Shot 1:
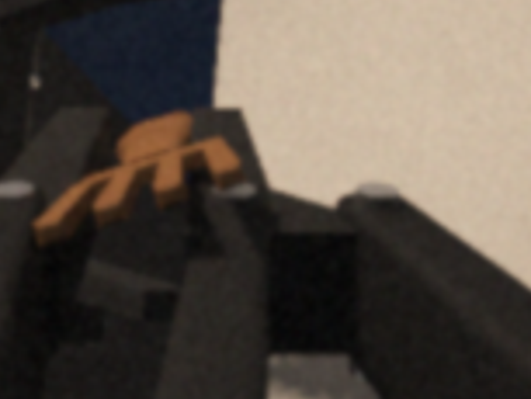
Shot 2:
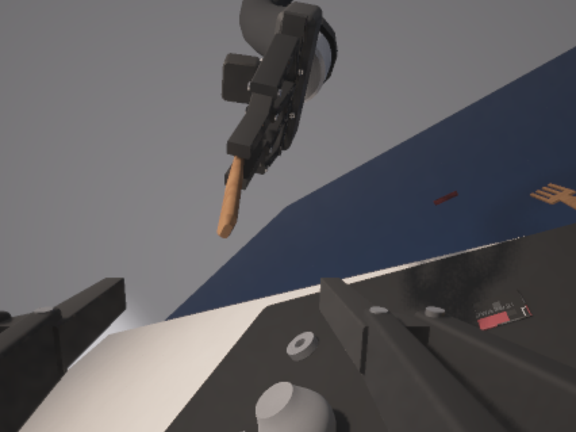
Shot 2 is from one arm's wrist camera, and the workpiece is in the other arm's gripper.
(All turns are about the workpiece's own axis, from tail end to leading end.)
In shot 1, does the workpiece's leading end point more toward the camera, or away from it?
away

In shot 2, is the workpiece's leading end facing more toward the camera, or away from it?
toward

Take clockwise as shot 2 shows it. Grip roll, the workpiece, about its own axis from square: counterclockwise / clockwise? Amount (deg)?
17° clockwise
